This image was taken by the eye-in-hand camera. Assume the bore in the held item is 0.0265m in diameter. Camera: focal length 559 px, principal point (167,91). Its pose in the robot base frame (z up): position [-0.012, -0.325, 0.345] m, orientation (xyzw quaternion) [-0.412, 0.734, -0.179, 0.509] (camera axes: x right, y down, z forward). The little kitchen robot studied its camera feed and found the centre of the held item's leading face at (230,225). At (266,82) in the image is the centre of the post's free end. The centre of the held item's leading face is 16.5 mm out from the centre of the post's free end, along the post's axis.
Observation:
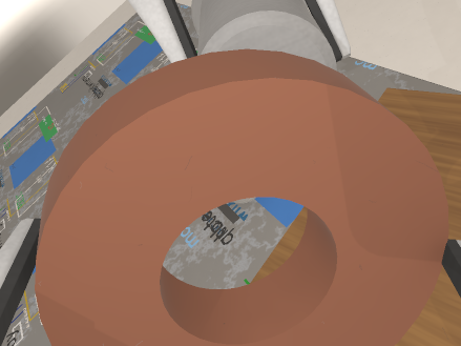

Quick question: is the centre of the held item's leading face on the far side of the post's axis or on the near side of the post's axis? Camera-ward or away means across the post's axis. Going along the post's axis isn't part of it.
Far side
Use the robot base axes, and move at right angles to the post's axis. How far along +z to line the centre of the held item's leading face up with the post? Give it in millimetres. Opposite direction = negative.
11.3
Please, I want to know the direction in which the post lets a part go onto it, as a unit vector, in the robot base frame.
[0.98, -0.15, -0.16]
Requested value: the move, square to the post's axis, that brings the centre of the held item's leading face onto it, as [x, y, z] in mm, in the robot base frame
[-0.6, -16.3, 11.3]
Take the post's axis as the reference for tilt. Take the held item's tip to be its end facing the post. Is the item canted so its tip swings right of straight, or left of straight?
Left
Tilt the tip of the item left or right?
Right
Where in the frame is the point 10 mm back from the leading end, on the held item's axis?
(246,265)
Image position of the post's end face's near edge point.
(260,25)
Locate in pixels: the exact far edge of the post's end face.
(272,135)
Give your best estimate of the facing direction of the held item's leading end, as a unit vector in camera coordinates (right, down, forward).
[-0.14, -0.38, 0.92]
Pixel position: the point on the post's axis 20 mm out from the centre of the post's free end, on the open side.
(279,134)
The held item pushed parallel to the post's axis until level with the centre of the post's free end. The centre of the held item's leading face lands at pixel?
(227,173)
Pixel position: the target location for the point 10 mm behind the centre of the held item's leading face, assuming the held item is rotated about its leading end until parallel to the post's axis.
(232,266)
